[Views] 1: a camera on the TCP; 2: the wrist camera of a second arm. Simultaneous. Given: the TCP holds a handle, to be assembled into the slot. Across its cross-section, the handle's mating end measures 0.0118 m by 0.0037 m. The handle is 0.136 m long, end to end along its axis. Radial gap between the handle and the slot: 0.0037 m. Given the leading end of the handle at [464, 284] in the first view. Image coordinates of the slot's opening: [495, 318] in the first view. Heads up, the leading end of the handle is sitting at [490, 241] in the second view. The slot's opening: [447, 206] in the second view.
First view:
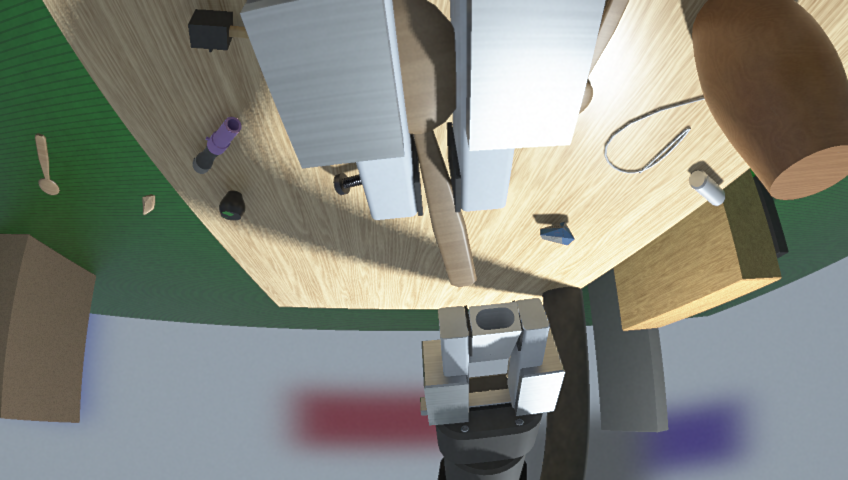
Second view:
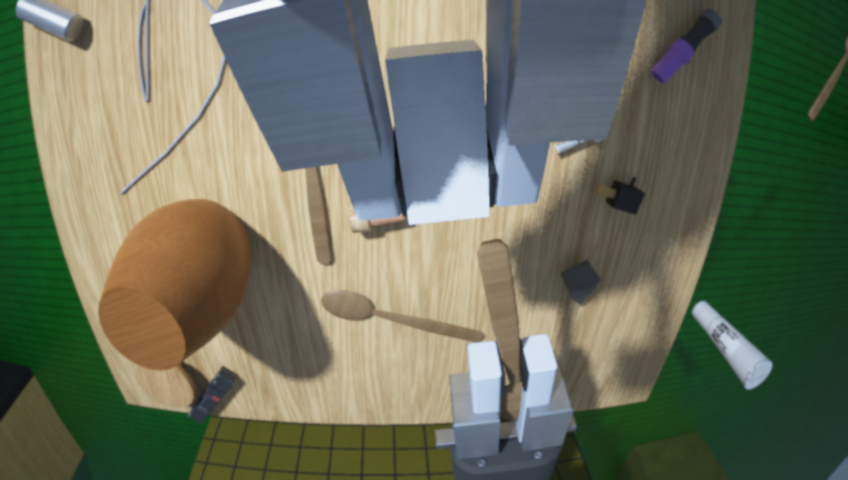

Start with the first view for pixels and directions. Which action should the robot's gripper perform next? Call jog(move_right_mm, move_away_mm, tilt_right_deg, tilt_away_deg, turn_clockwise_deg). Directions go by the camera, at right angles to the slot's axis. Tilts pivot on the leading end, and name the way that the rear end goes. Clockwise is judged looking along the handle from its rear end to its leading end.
jog(16.8, -4.9, 8, 2, 0)
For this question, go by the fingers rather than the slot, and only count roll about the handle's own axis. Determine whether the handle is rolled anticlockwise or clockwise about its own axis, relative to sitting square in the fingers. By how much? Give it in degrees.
0 degrees
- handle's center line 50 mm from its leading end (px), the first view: [448, 222]
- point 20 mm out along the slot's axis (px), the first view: [499, 302]
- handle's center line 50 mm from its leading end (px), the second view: [506, 329]
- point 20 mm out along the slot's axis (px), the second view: [451, 256]
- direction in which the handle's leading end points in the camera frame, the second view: [-0.24, -0.77, -0.59]
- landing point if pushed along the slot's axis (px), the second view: [489, 186]
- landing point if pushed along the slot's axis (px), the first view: [462, 304]
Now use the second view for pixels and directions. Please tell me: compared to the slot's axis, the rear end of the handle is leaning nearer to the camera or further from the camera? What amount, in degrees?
further, 1 degree
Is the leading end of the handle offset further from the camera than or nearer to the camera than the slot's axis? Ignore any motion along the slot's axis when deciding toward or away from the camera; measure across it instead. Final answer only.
further
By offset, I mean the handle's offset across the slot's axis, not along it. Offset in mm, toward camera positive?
-10.6 mm
